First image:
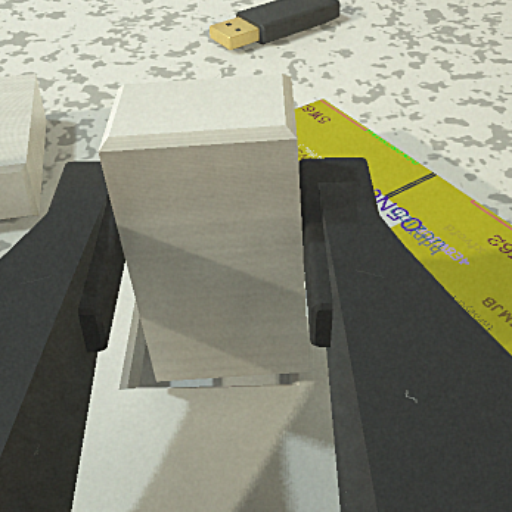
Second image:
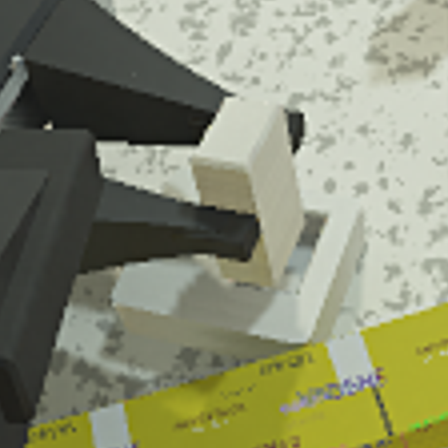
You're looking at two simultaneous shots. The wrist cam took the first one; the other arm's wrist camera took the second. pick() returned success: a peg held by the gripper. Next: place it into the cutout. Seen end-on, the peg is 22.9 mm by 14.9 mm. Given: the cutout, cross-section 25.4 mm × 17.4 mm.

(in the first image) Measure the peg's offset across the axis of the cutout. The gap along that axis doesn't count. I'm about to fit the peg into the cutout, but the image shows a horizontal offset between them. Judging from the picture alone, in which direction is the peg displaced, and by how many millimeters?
Right, 3.5 mm.
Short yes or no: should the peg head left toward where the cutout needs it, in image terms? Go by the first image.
Yes
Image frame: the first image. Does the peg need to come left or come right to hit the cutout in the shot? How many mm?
Left, 3.5 mm
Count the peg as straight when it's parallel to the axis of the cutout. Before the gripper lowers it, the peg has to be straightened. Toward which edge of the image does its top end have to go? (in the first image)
Right
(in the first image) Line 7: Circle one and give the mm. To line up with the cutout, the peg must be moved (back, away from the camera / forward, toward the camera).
Back, away from the camera, 3.0 mm
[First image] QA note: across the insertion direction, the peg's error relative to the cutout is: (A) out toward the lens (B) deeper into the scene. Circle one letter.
A
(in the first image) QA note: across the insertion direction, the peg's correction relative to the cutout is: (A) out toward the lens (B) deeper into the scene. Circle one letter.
B
